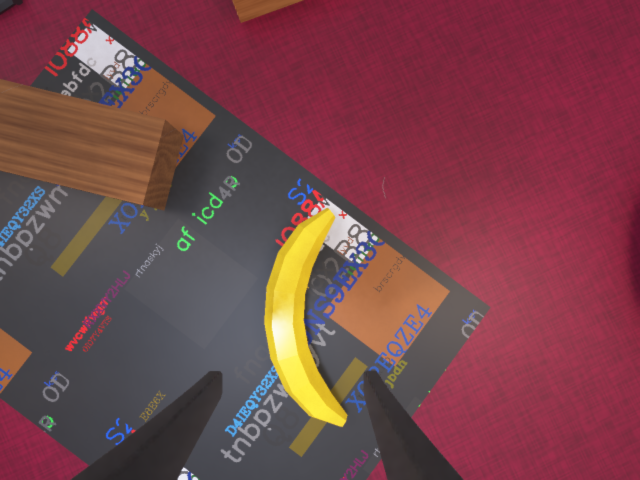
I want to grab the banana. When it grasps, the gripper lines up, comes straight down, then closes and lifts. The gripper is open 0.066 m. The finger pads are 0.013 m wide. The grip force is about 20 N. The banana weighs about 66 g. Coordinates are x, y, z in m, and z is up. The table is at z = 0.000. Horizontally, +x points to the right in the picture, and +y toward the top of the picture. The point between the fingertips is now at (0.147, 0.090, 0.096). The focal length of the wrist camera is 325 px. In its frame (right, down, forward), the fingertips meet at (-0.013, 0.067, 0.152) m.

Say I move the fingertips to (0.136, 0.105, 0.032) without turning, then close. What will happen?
The fingers miss it, and close on air.

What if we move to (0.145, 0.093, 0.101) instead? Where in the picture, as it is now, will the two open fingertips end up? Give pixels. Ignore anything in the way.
(214, 381) and (360, 380)

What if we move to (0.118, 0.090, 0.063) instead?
(186, 360) and (303, 359)

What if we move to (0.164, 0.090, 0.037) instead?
(274, 346) and (376, 345)

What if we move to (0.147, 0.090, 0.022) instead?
(252, 339) and (347, 339)
